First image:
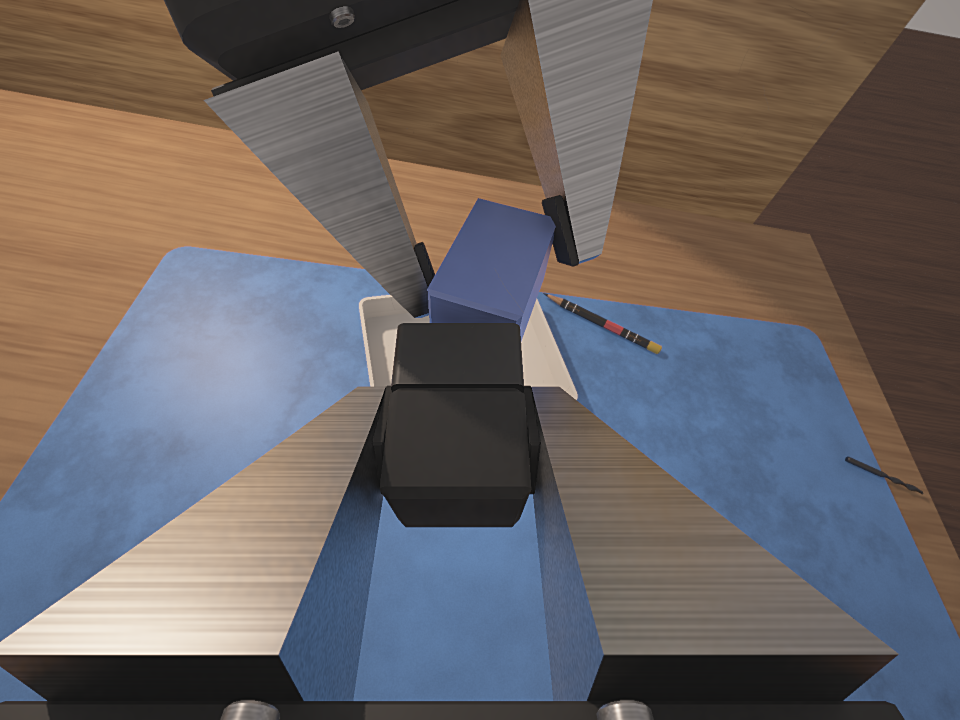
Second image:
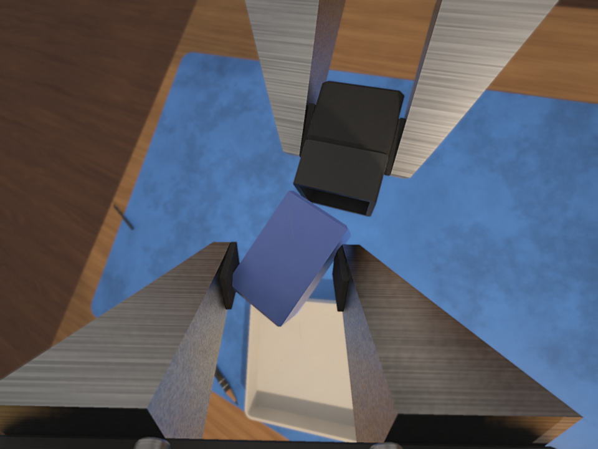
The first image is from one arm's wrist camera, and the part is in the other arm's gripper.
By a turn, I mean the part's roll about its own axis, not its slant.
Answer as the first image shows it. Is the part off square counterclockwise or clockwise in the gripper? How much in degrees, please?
17° clockwise
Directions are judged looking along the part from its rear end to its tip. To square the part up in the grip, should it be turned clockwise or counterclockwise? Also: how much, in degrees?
17° clockwise
